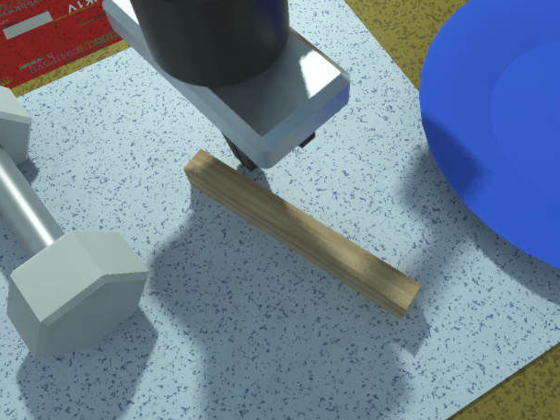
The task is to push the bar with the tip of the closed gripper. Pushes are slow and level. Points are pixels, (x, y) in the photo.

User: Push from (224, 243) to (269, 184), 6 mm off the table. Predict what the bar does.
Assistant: It slides, and turns clockwise by about 25° (seen from above).
